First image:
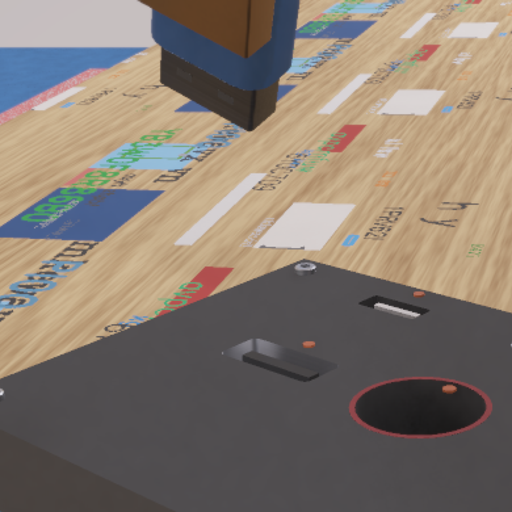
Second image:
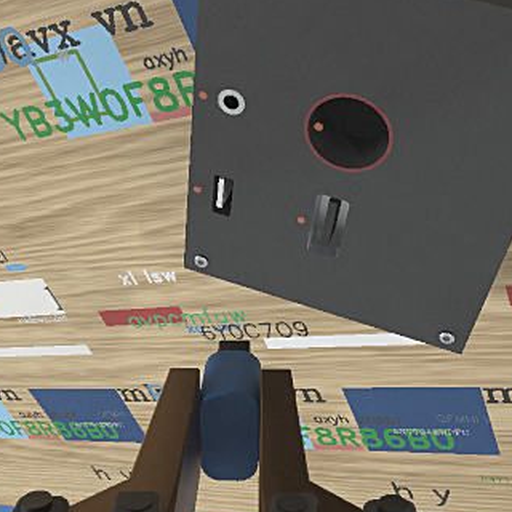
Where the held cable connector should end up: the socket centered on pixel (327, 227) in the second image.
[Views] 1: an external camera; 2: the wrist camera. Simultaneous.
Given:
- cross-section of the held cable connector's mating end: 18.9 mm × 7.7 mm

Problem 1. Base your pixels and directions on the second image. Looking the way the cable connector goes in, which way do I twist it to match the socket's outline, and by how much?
Clockwise, 10°
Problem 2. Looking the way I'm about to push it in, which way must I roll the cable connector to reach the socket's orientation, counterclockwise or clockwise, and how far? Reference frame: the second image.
Clockwise, 10°.
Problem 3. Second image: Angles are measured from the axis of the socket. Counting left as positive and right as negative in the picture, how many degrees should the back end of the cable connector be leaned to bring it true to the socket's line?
9°
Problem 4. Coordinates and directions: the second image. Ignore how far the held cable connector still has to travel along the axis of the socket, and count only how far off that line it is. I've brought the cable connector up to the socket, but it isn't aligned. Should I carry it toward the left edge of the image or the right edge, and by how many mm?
The right edge, 6.6 mm
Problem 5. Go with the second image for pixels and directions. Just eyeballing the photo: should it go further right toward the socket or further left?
It should go further right.
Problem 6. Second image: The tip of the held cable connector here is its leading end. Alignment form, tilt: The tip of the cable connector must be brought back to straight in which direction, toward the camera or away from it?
The tip must be brought back 28° toward the camera.
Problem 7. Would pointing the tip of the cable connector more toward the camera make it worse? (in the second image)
No
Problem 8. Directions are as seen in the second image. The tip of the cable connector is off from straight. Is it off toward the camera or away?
away
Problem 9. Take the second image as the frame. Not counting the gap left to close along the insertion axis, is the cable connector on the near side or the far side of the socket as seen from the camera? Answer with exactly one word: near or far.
far
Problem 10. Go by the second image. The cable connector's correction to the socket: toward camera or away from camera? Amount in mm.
Toward camera, 22.2 mm.
